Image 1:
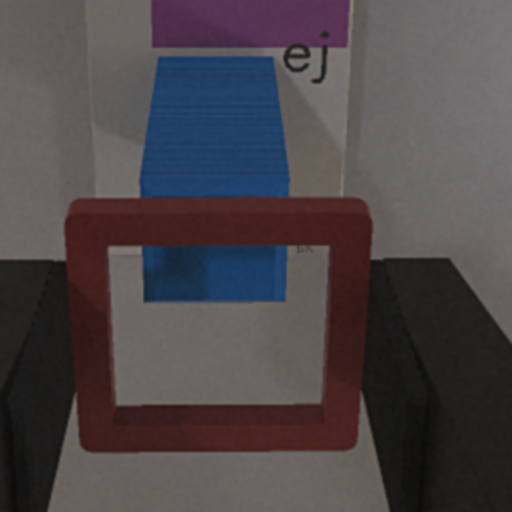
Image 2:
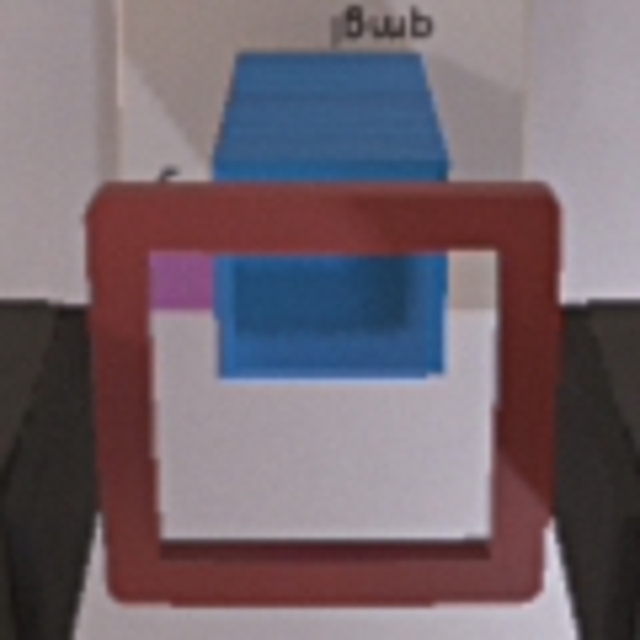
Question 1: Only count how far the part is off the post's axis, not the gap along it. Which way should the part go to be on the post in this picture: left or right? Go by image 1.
left

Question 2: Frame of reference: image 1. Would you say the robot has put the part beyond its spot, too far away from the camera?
No
